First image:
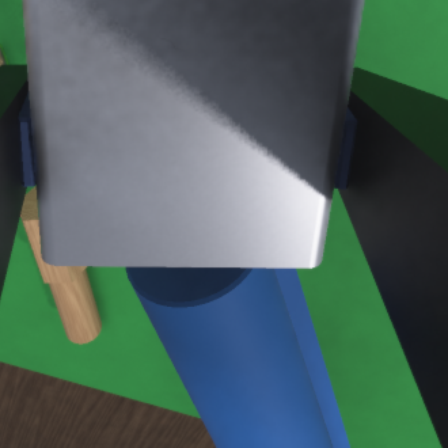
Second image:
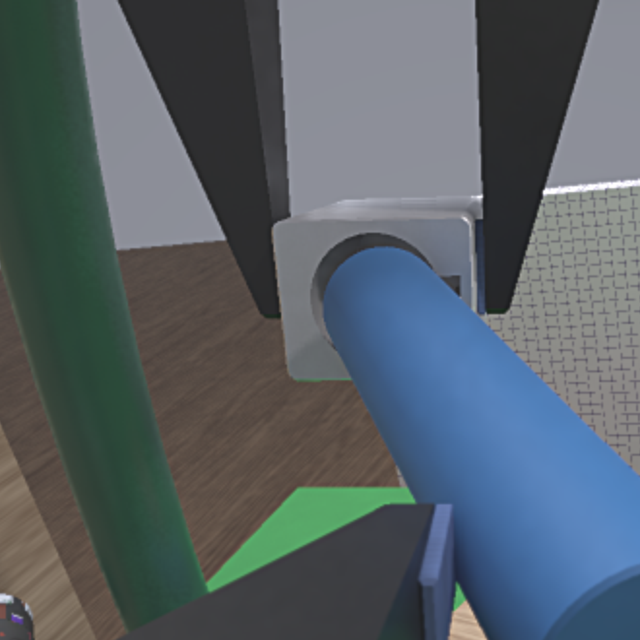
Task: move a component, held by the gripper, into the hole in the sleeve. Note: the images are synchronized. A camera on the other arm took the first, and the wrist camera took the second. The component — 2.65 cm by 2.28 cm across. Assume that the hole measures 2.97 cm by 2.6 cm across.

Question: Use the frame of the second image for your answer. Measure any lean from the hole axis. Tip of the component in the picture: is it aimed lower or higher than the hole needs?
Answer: higher
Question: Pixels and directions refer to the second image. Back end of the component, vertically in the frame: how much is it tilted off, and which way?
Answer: 7°, down
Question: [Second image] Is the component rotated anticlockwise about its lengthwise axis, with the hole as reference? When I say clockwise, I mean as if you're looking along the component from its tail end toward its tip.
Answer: no
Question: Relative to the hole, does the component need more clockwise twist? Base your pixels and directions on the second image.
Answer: No.
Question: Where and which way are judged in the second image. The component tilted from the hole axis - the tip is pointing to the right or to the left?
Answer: left
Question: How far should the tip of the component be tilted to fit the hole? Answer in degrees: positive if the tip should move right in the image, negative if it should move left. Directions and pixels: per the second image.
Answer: +19°
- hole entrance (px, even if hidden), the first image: (176, 199)
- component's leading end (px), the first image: (190, 244)
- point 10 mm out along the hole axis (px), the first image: (174, 249)
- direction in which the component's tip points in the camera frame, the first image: [-0.32, -0.78, -0.53]
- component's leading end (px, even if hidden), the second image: (383, 307)
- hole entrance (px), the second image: (376, 301)
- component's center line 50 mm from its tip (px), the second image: (453, 404)
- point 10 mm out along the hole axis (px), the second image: (368, 309)
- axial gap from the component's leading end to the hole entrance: 8.7 mm
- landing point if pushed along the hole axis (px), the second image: (389, 300)
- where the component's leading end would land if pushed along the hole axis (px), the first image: (193, 200)
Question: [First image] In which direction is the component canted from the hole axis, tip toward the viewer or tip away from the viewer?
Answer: toward
